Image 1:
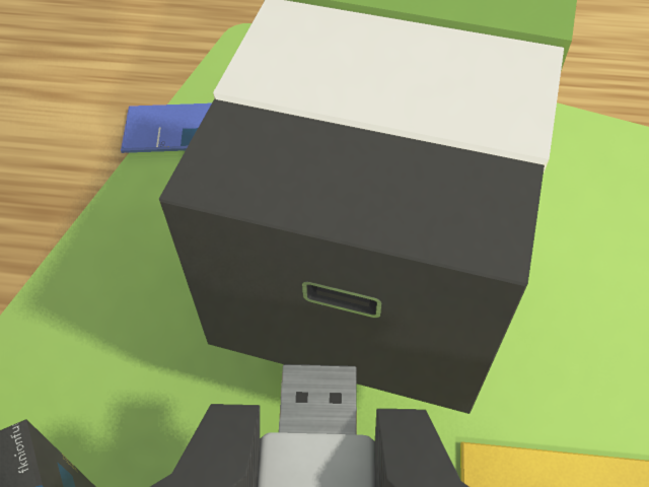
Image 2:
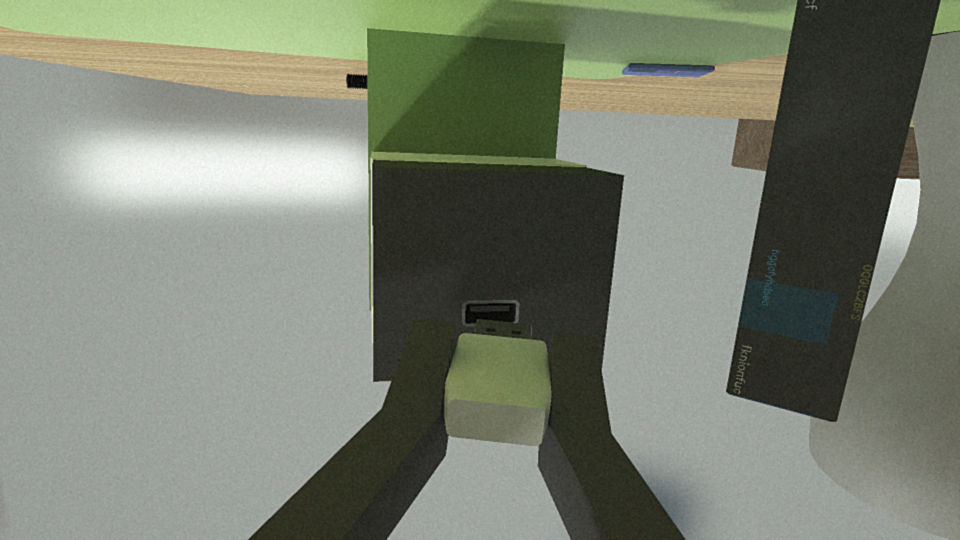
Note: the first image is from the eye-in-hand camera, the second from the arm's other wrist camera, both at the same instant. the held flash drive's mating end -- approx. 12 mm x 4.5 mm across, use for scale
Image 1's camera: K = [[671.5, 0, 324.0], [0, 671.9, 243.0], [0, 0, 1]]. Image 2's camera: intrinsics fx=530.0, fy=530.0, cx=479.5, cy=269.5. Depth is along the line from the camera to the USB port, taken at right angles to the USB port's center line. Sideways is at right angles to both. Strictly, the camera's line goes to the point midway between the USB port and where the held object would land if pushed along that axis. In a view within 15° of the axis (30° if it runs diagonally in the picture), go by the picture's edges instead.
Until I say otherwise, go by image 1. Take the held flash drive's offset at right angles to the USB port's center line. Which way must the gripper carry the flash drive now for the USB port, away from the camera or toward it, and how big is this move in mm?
Toward the camera, 1 mm.

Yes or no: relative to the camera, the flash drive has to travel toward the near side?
Yes

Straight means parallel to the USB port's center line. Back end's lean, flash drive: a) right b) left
a

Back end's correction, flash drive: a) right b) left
b

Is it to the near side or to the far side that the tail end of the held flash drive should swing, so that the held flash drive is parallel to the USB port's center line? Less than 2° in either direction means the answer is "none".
Far side
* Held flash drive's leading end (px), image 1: (319, 370)
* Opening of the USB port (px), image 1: (341, 299)
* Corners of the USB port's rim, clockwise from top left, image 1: (306, 283), (377, 300), (376, 315), (307, 298)
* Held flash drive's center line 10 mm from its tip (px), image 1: (317, 429)
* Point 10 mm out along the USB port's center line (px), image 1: (325, 349)
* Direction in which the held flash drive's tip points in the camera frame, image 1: [0.02, -0.81, 0.59]
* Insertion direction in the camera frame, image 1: [0.28, -0.79, 0.55]
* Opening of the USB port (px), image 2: (490, 313)
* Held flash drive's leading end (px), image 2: (503, 331)
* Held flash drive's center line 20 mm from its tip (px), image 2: (499, 371)
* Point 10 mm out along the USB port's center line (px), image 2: (499, 328)
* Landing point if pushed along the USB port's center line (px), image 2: (490, 310)
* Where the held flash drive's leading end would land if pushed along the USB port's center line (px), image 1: (341, 301)
